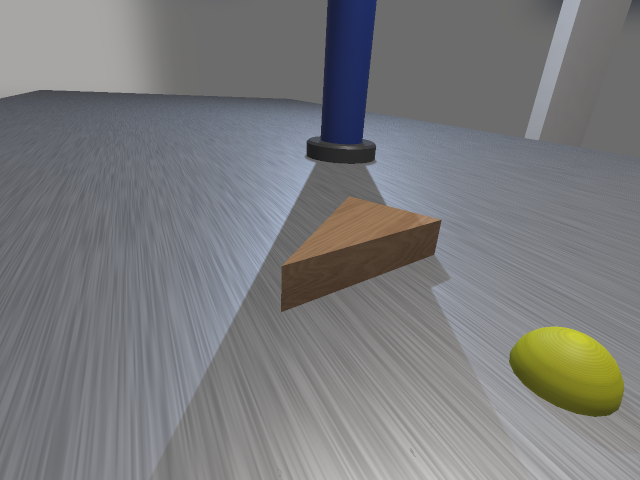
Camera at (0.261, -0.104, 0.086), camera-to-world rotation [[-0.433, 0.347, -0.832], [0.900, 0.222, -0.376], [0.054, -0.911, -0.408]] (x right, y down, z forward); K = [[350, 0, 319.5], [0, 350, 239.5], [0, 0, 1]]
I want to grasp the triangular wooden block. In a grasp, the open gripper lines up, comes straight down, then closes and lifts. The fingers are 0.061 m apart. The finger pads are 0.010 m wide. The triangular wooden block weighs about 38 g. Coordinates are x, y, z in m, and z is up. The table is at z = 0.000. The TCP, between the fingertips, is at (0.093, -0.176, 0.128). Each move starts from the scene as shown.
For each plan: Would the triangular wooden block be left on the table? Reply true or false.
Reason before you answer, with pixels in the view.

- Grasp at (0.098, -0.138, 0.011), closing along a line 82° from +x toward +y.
Open fingertips: (338, 233) and (449, 267)
Their height above the table: 0.011 m
Way in: a finger hits the triangular wooden block at (333, 216).
Answer: true

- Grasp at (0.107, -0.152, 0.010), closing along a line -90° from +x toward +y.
Open fingertips: (304, 236) and (418, 264)
Their height above the table: 0.010 m
Way in: clear.
The fingers overlap it by 0.011 m from their tips.
Width at the pads: 0.035 m
Once gripped, the pads press on it about 15° from head-on.
Weight: about 38 g
Center of mass: (362, 240), 0.012 m horizontally from the middle of where it's gripped
The pads can hold that.
Answer: false

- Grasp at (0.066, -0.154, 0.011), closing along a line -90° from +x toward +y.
Open fingertips: (333, 213) and (430, 234)
Their height above the table: 0.011 m
Way in: a finger hits the triangular wooden block at (432, 219).
Answer: true

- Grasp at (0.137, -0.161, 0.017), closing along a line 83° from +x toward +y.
Open fingertips: (262, 239) and (380, 278)
Their height above the table: 0.017 m
Way in: clear.
The fingers overlap it by 0.005 m from their tips.
Width at the pads: 0.015 m
Once gripped, the pads press on it about 15° from head-on.
Weight: about 38 g
Center of mass: (362, 240), 0.043 m horizontally from the middle of where it's gripped
The pads can hold that.
Answer: false

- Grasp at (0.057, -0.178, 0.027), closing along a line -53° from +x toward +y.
Open fingertips: (300, 188) and (393, 188)
Their height above the table: 0.027 m
Way in: clear.
Between the pads: nothing. They close 0.005 m short of it.
Answer: true
